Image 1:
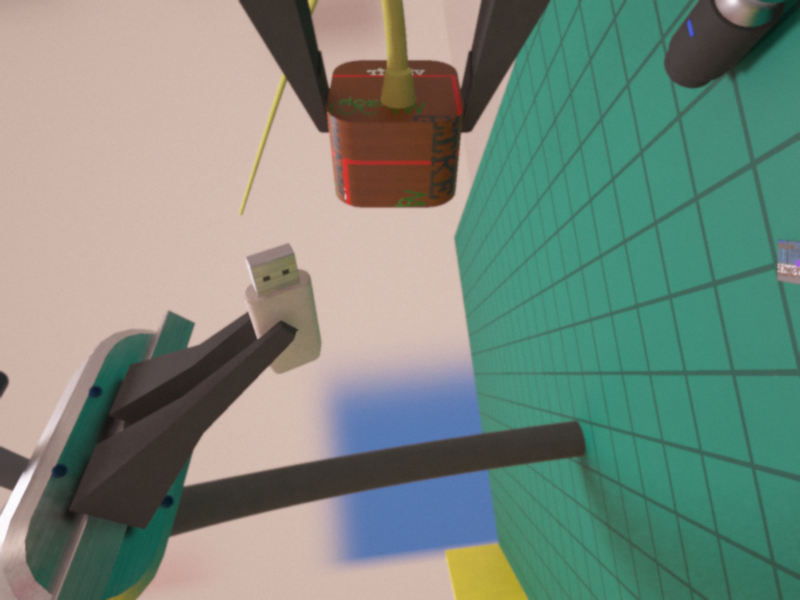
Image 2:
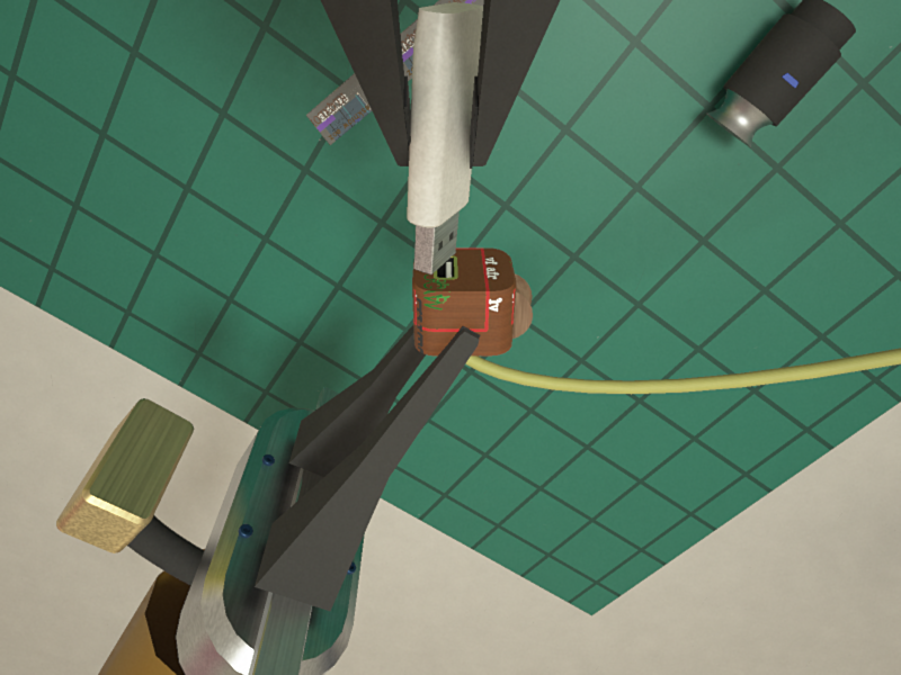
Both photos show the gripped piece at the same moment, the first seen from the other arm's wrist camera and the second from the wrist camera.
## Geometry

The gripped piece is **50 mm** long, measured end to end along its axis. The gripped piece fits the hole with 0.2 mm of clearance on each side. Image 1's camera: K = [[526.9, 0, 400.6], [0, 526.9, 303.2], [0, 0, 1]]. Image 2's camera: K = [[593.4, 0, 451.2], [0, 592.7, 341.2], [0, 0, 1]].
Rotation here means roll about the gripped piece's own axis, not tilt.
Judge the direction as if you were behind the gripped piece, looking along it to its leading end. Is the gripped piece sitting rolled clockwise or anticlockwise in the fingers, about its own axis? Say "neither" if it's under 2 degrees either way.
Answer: clockwise

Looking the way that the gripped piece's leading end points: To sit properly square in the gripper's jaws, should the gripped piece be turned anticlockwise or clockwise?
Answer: anticlockwise

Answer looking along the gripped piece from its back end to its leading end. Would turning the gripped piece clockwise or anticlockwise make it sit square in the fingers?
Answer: anticlockwise
